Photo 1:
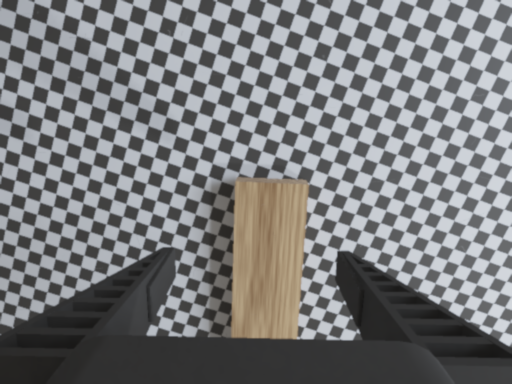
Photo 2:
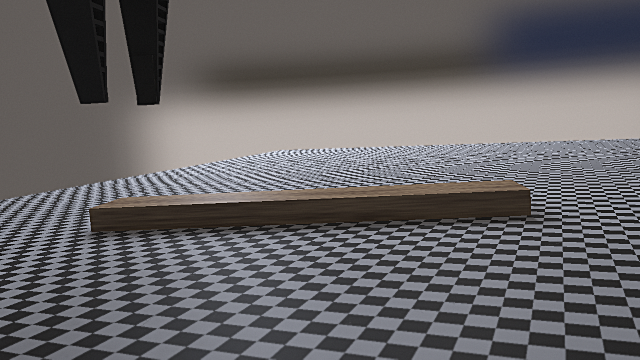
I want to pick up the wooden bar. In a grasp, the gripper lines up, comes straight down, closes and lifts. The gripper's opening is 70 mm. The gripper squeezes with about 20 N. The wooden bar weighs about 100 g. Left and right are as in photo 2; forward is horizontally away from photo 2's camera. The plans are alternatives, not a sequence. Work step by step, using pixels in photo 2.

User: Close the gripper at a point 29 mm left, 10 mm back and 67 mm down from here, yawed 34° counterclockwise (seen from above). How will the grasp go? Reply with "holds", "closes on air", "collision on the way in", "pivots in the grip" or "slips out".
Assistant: Open fingertips: (78, 208) and (91, 223)
Their height above the table: 11 mm
Way in: clear.
The fingers overlap it by 4 mm from their tips.
They meet a corner or a slope.
That's too steep for friction to hold.
Answer: slips out

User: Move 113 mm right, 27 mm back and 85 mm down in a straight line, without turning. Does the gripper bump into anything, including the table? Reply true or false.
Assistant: Path of the gripper's tip: (124, 104) to (311, 236)
Height above the table: 78 mm to -7 mm
After 108 mm, a finger hits the wooden bar at (283, 192).
Answer: true
